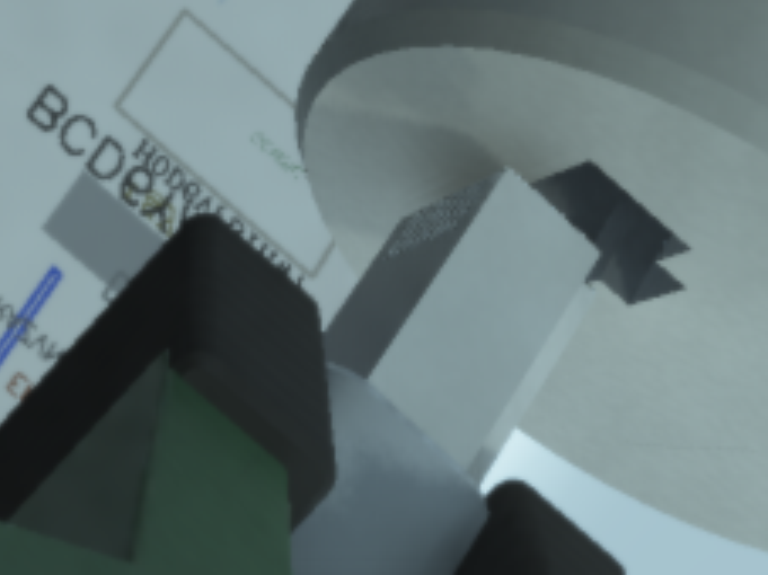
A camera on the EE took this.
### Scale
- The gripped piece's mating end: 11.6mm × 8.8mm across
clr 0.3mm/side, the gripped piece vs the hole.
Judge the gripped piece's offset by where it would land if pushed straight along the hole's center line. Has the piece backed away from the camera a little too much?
Yes
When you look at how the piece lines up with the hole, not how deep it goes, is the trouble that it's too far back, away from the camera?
Yes
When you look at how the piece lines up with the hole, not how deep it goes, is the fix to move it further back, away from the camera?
No
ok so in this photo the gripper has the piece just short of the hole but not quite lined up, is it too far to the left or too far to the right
too far to the left
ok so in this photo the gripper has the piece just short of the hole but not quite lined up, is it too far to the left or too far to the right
too far to the left
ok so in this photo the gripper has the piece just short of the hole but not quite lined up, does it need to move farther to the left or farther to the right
farther to the right
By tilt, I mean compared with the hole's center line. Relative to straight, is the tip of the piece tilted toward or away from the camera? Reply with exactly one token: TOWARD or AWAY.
AWAY
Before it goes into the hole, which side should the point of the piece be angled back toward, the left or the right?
It should be angled back toward the left.
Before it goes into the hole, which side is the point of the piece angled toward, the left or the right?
It's angled toward the right.
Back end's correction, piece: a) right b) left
a
